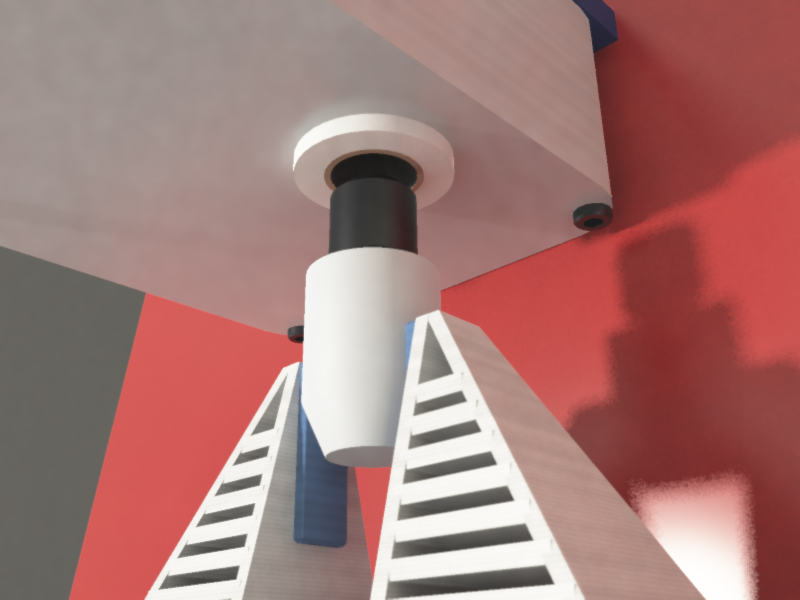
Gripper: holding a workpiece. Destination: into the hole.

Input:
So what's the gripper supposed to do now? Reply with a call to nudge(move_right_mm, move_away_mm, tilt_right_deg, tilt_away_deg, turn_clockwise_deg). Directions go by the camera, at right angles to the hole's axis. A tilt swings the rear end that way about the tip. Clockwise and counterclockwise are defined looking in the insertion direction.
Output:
nudge(0.1, 0.1, 0, 0, 0)
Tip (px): [373, 189]
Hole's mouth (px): [374, 177]
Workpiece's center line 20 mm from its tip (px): [373, 318]
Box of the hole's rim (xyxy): [330, 153, 417, 199]
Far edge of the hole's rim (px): [374, 199]
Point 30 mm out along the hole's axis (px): [373, 373]
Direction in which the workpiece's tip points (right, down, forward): [-0.01, -0.92, 0.40]
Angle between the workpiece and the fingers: 0°
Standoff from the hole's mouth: 2.1 mm
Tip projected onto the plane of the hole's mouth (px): [373, 177]
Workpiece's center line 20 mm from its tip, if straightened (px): [373, 318]
